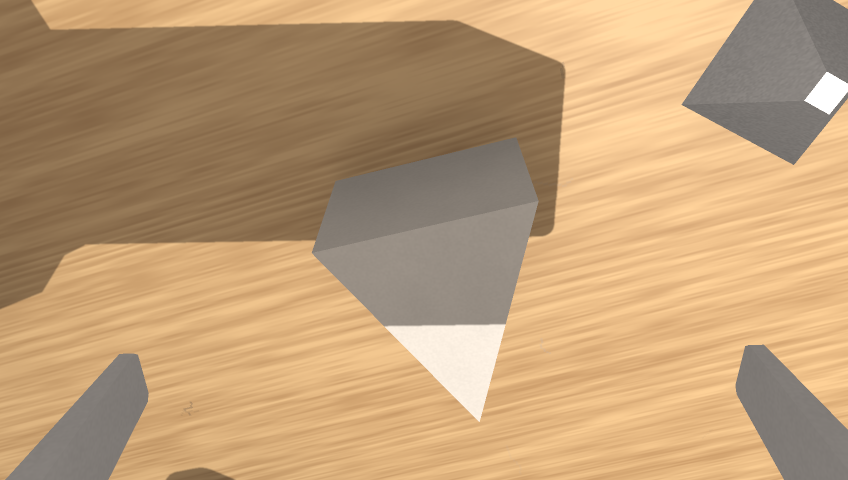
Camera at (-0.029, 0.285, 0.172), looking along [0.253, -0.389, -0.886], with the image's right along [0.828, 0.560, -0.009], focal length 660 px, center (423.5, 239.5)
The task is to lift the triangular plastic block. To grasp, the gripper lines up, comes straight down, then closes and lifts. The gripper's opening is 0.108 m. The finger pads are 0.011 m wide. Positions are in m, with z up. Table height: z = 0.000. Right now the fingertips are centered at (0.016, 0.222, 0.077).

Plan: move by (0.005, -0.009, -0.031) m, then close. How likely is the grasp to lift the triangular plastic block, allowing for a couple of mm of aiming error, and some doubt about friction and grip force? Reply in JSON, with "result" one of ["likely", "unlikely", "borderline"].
{"result": "unlikely"}
